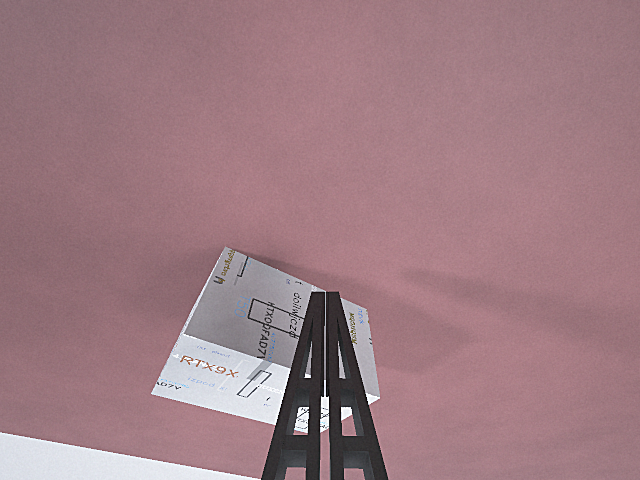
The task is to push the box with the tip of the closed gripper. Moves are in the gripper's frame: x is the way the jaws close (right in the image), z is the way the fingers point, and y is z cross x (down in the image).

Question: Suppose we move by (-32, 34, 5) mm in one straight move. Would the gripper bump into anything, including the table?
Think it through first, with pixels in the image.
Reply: Path of the gripper's tip: (325, 297) to (245, 344)
Height above the table: 22 mm to 17 mm
After 12 mm, a finger hits the box at (275, 364).
Answer: Yes

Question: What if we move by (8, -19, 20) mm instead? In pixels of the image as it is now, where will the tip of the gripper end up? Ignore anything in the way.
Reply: (350, 210)

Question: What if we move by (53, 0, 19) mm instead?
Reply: (473, 256)
